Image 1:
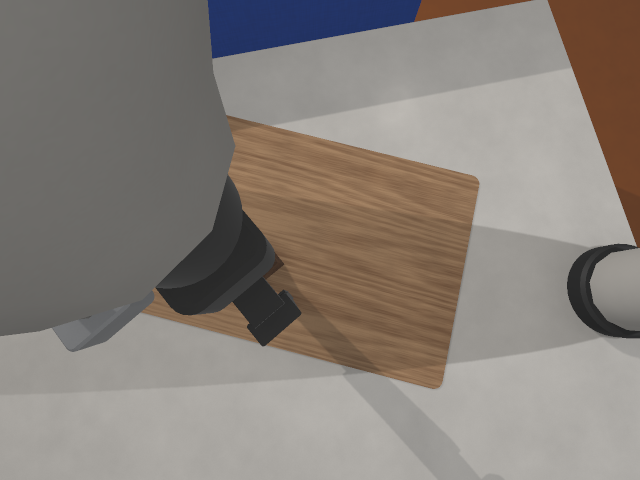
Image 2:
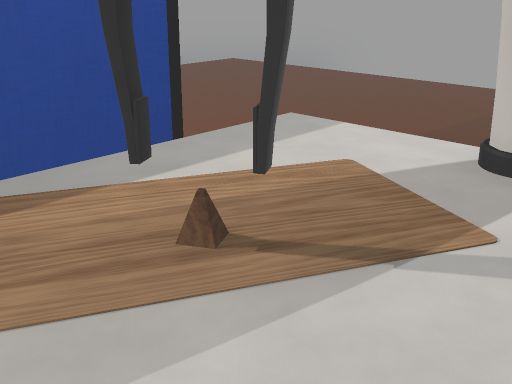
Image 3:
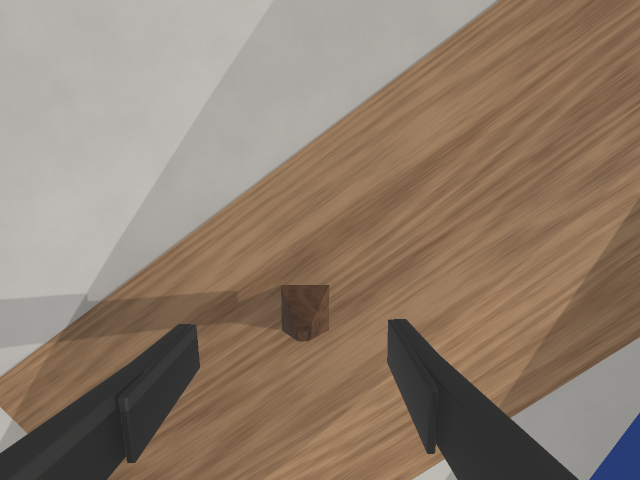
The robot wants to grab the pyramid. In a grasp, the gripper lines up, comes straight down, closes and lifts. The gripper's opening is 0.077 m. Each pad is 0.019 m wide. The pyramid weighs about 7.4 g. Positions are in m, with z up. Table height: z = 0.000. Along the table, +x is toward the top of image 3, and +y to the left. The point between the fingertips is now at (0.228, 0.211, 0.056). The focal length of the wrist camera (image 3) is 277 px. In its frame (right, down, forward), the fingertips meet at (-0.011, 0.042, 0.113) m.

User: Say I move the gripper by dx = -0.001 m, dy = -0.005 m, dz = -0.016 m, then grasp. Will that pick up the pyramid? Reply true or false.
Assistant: false

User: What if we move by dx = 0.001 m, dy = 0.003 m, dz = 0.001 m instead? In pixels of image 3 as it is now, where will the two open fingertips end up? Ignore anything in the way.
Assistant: (190, 344) and (381, 340)

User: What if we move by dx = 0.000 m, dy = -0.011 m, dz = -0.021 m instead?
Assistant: (238, 322) and (397, 318)

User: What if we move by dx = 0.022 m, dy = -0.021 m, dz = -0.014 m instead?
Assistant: (256, 283) and (427, 279)

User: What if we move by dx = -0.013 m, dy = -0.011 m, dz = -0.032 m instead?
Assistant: (247, 336) and (391, 333)
